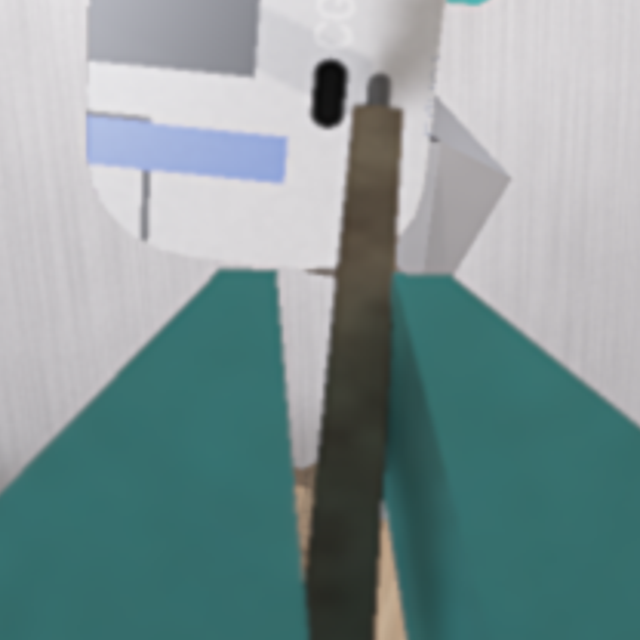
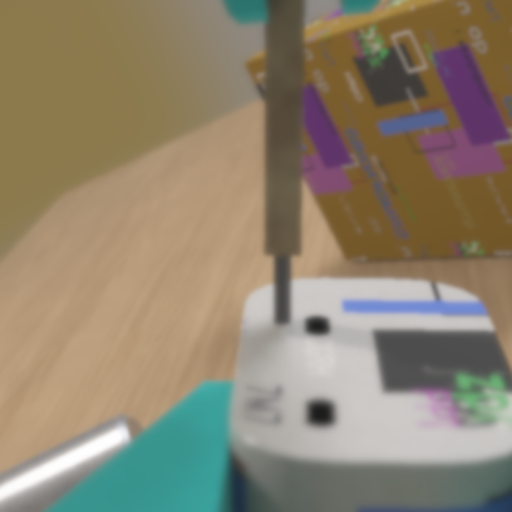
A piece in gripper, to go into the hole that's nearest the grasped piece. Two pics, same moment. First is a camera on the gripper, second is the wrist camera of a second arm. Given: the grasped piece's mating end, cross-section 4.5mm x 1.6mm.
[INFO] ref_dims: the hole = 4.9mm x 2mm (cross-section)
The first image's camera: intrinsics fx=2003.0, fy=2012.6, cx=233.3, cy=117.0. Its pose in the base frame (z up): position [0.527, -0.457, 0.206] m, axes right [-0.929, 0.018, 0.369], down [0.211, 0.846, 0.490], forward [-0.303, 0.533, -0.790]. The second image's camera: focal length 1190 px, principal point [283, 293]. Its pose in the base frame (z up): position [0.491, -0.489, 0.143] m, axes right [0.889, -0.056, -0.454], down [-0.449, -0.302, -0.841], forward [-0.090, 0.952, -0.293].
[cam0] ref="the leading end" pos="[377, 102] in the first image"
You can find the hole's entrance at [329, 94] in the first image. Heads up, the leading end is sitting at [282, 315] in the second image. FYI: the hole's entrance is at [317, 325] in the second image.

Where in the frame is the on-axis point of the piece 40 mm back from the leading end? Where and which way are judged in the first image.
[343, 537]

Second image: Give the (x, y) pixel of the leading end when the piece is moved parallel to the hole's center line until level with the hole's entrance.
[282, 325]

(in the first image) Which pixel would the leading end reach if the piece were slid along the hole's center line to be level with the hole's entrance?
[378, 95]

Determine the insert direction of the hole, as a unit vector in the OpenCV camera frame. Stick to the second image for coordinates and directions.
[-0.01, 0.95, 0.32]

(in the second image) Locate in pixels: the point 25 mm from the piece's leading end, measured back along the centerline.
[284, 22]

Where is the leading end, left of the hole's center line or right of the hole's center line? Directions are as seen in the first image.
right

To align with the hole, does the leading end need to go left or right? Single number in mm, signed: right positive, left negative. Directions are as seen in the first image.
-3.1

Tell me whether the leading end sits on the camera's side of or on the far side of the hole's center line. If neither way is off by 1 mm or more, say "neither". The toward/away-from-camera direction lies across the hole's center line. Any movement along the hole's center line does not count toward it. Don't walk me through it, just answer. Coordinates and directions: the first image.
neither

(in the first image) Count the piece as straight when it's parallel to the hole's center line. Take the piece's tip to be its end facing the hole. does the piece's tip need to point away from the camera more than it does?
no

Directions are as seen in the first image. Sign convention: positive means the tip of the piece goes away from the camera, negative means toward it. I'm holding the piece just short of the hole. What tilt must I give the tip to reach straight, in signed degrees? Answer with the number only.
-1.8

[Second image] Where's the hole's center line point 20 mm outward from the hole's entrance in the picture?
[322, 95]

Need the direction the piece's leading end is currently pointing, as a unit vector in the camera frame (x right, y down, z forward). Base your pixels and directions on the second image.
[-0.01, 0.94, 0.35]

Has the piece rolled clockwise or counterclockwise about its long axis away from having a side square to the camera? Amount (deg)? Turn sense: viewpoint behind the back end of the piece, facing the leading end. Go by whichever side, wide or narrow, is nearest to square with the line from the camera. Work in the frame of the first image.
clockwise, 0.9°

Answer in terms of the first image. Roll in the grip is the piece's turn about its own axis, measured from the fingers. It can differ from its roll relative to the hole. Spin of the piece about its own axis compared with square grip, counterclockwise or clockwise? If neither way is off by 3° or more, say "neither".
neither
